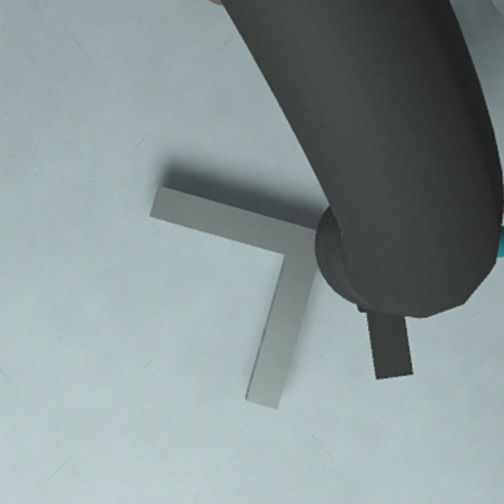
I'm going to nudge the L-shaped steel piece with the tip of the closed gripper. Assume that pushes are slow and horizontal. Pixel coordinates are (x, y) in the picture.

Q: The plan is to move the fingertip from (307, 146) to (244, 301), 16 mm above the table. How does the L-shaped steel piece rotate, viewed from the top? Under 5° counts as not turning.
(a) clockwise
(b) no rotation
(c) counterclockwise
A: b
